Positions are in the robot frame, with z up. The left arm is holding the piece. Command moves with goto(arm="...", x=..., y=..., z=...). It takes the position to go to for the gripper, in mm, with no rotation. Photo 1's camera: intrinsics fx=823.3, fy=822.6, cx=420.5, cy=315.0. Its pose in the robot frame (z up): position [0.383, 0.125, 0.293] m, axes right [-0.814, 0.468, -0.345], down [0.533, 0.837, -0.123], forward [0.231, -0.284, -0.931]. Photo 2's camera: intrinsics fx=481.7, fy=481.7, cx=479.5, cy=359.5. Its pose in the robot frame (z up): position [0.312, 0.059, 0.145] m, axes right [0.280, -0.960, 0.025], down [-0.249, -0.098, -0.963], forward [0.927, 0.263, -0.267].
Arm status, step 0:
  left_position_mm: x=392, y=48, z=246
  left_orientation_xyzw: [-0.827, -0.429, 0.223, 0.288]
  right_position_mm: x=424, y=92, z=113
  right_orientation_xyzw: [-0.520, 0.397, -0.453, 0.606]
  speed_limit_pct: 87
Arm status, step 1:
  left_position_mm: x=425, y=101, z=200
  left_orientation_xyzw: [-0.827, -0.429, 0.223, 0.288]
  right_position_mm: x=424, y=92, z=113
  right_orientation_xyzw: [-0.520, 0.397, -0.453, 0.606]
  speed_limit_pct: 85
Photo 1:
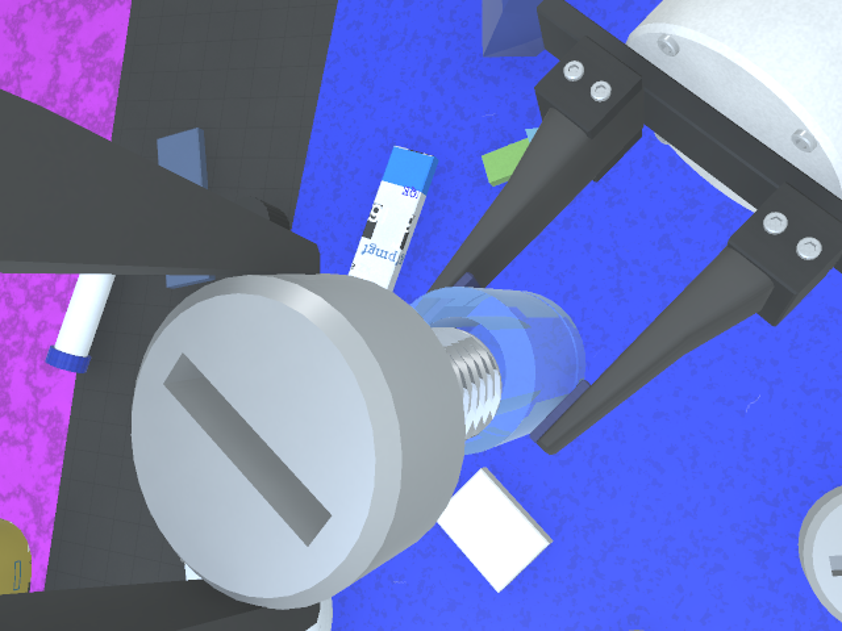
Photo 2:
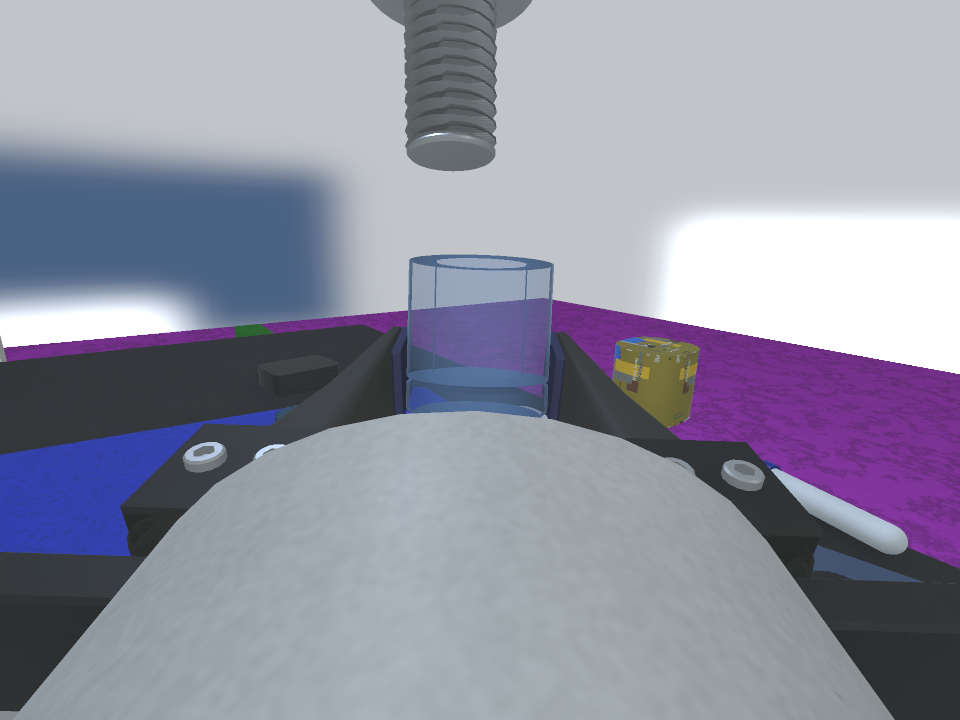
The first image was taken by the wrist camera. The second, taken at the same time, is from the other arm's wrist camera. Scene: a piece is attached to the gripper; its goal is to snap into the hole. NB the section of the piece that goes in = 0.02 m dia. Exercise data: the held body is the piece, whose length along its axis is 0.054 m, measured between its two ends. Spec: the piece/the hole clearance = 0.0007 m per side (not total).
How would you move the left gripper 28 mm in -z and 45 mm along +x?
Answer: goto(arm="left", x=470, y=101, z=172)
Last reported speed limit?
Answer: 85%
